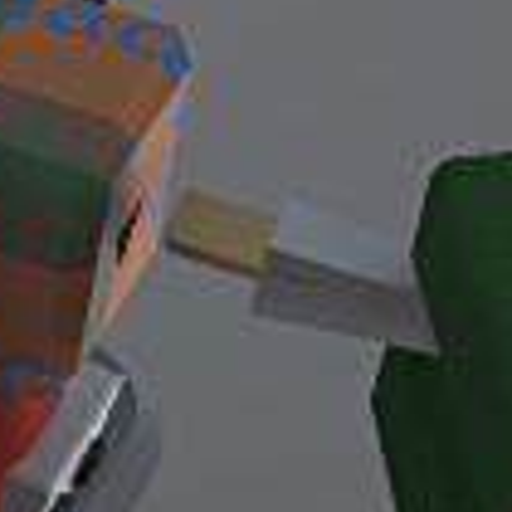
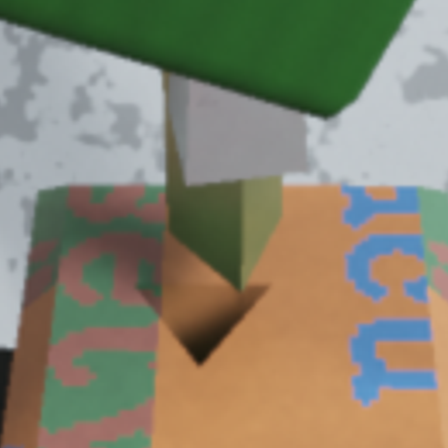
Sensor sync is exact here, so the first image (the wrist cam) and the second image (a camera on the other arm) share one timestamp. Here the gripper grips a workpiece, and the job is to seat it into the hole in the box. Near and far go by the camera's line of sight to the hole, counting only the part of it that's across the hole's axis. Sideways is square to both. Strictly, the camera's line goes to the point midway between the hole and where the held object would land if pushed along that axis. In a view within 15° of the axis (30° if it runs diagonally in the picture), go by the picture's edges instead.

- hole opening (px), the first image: [126, 234]
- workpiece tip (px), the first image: [171, 225]
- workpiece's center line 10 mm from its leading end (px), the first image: [328, 275]
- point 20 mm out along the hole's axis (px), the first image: [447, 323]
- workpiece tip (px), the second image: [230, 249]
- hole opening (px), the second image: [201, 311]
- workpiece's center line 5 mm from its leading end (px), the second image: [230, 145]
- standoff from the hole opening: 2 mm
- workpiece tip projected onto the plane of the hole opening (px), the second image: [229, 295]
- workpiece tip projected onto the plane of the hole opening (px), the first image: [135, 214]

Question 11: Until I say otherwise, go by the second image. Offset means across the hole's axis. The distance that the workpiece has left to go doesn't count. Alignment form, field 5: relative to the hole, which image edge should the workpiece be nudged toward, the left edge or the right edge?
Left edge

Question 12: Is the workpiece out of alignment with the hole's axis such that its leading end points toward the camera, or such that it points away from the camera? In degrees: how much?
away, 2°

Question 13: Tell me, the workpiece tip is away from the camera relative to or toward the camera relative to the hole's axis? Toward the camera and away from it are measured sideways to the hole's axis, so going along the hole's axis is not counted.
away

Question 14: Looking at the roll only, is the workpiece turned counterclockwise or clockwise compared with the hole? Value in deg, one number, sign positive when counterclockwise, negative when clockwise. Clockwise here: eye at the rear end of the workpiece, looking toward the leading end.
+10

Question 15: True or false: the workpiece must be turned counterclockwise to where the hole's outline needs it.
False

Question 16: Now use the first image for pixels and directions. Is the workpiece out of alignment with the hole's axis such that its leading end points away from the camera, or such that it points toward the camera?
toward

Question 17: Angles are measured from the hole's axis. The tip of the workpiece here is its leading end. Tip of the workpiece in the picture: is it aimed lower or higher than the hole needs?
higher
